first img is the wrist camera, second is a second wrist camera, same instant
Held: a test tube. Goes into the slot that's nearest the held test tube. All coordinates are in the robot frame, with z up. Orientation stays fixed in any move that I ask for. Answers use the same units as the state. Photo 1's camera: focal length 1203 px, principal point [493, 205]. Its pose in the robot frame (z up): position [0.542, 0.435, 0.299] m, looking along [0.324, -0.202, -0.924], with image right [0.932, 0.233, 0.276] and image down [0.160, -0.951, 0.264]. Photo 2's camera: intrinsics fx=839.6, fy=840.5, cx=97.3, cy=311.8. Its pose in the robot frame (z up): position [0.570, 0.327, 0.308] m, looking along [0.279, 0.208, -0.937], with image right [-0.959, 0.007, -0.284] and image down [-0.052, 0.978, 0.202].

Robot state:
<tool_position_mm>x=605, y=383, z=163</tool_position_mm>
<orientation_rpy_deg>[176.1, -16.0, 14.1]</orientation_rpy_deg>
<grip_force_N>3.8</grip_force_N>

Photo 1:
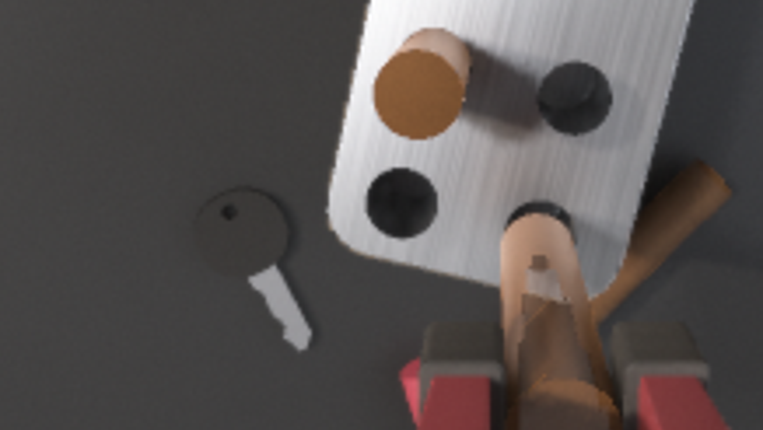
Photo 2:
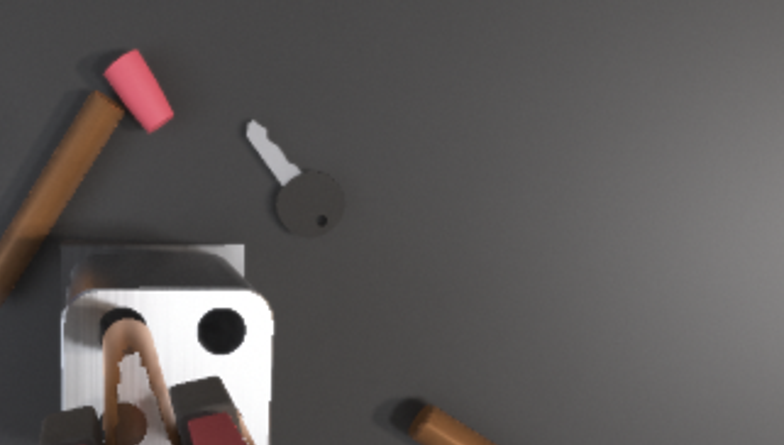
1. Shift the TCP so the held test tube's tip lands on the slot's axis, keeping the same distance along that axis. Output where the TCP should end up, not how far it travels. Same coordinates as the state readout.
x=606, y=383, z=163
